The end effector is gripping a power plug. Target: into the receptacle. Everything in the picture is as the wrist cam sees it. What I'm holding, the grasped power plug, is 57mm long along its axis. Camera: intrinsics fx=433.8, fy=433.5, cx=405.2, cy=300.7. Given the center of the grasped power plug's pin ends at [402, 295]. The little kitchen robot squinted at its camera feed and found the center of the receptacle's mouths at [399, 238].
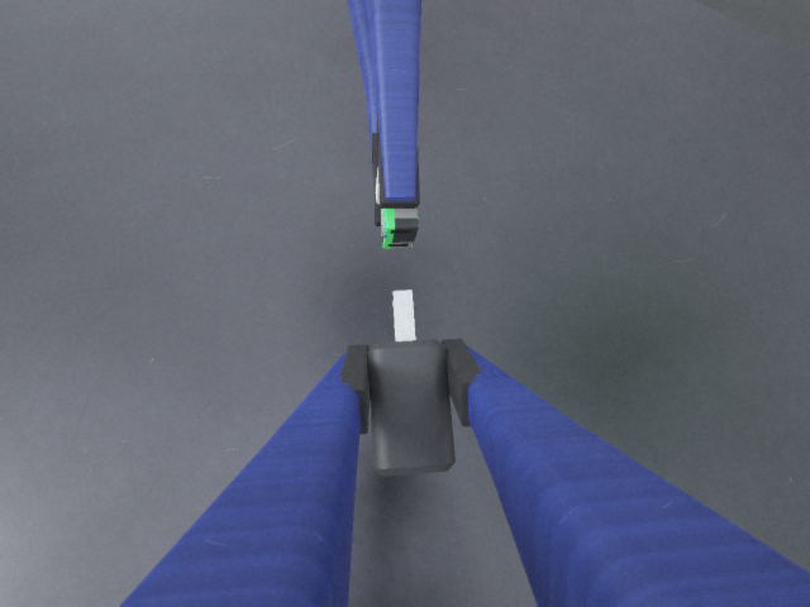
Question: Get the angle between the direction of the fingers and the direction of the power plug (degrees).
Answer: 64°

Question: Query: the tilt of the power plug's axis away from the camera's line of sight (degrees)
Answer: 76°

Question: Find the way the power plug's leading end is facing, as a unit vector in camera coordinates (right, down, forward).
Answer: [-0.07, -0.97, 0.24]

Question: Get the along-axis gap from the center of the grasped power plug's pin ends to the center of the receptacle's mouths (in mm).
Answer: 21.8 mm

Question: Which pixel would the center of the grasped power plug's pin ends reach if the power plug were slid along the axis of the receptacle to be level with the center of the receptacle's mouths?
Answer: [398, 236]

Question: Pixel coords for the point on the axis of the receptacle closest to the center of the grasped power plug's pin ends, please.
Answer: [403, 296]
